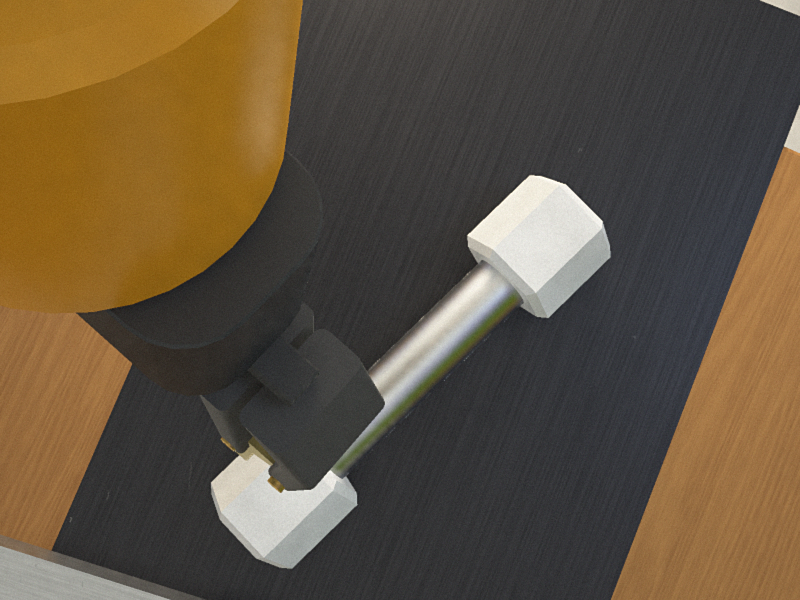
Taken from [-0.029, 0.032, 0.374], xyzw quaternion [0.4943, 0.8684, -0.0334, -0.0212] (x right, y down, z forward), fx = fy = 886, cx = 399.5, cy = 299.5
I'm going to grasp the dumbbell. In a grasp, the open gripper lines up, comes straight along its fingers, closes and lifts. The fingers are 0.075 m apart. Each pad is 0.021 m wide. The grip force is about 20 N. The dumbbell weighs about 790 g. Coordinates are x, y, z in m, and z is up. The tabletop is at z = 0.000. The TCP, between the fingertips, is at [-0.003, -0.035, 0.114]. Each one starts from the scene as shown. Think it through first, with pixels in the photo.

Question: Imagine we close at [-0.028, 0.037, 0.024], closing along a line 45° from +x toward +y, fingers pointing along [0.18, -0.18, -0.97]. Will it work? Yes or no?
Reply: Open fingertips: [383, 285] and [429, 471]
Their height above the table: 0.024 m
Way in: clear.
The fingers overlap it by 0.011 m from their tips.
They meet a corner or a slope.
That's too steep for friction to hold.
Answer: No

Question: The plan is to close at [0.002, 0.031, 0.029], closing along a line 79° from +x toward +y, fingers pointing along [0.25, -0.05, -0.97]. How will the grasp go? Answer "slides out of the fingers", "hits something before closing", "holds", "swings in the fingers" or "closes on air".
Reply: Open fingertips: [280, 371] and [426, 501]
Their height above the table: 0.029 m
Way in: clear.
The fingers overlap it by 0.006 m from their tips.
They meet a corner or a slope.
That's too steep for friction to hold.
Answer: slides out of the fingers
